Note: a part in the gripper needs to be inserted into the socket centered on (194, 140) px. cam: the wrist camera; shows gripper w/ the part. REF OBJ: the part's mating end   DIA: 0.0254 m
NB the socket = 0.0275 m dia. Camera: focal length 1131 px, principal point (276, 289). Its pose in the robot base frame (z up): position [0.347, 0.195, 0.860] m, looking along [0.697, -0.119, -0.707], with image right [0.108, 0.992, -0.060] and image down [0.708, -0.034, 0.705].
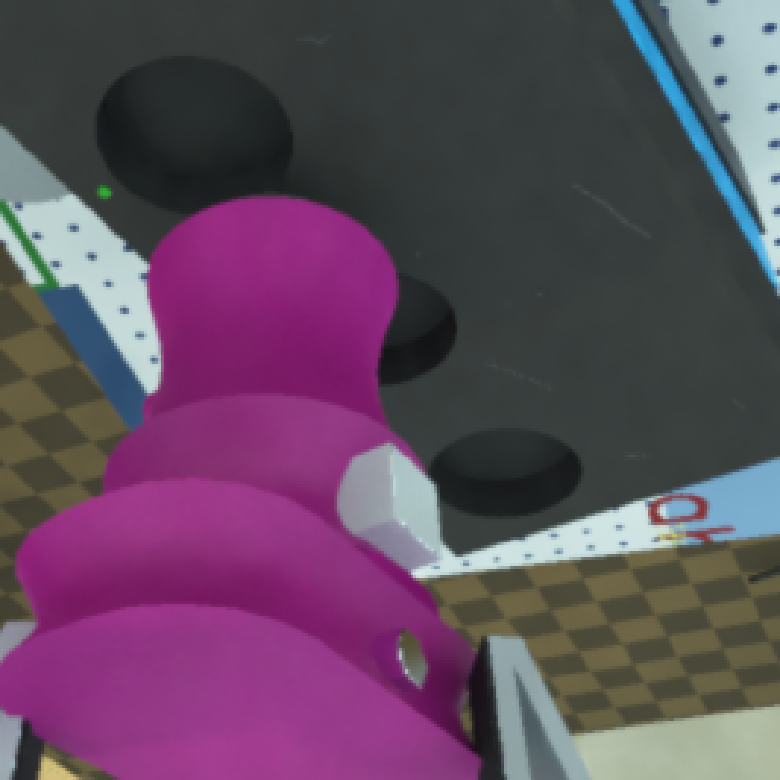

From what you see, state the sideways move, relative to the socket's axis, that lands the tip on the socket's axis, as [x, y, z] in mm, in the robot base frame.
[-17.9, -9.2, 0.0]
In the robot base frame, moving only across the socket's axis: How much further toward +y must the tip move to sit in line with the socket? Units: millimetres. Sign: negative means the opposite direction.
-9.2
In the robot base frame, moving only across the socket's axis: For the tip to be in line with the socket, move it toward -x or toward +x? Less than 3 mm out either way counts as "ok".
-x
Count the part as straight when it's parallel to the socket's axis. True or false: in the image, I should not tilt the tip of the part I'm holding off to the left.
True
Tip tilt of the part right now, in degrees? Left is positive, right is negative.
+2°
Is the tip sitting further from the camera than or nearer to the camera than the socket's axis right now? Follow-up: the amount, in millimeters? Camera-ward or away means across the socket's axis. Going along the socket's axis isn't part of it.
15.3 mm further
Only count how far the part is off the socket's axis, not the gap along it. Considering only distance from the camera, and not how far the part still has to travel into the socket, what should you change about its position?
Move it closer to the camera
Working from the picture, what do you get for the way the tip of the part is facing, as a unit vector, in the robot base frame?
[0.00, -0.04, -1.00]
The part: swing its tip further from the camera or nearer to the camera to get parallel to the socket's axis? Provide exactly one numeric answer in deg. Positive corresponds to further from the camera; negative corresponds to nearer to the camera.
0
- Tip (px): (272, 251)
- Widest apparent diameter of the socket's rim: 200 px
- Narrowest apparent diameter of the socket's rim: 157 px
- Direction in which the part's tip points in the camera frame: [0.02, -0.70, 0.71]
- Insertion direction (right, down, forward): [0.06, -0.70, 0.71]
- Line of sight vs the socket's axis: 38°
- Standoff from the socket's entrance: 3.6 mm
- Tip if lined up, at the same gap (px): (191, 157)
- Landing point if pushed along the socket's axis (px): (274, 234)
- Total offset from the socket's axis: 20.1 mm
